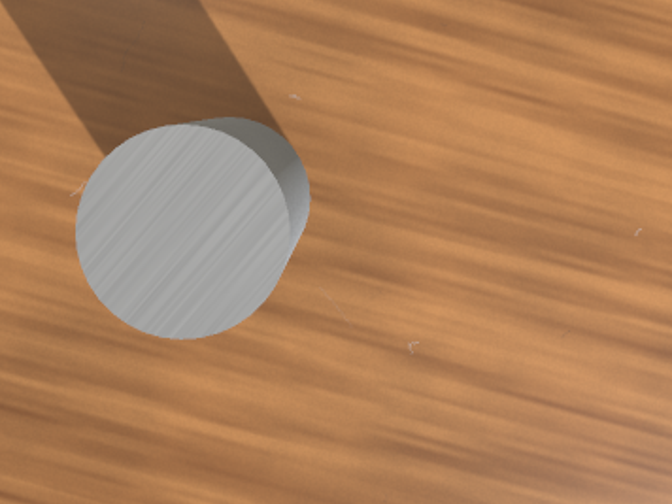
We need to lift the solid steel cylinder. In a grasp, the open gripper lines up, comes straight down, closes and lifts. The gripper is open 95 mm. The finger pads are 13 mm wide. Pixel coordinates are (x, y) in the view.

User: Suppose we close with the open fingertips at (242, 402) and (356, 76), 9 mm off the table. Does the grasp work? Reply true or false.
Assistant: false
